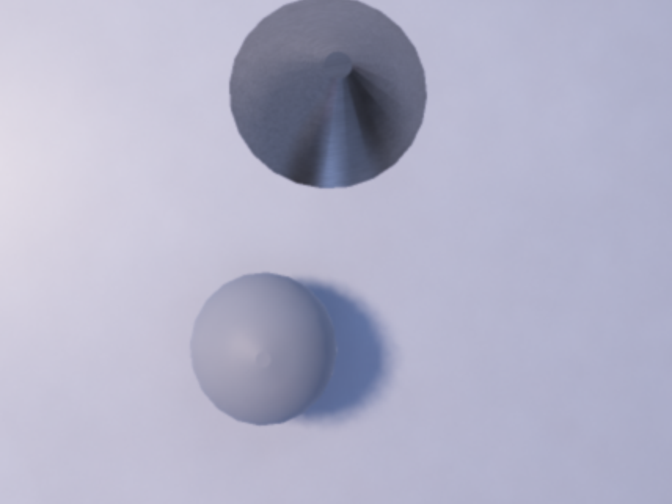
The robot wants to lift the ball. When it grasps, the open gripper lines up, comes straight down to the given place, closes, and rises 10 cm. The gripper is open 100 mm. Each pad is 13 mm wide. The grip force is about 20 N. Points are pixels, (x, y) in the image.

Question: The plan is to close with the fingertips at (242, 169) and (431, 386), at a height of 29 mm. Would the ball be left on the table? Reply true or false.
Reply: true
